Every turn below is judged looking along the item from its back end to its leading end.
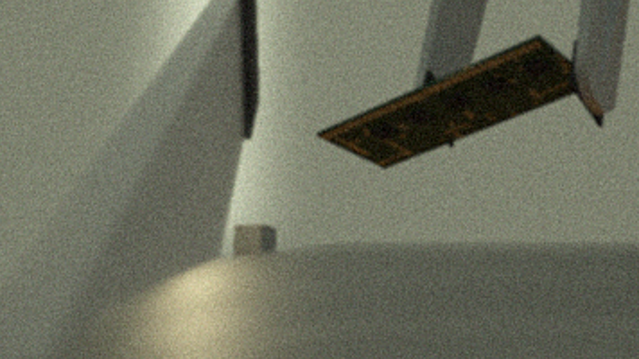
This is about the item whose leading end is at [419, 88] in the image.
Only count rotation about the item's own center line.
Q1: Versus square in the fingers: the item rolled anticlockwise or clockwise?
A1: Clockwise

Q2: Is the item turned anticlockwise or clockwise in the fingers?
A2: Clockwise
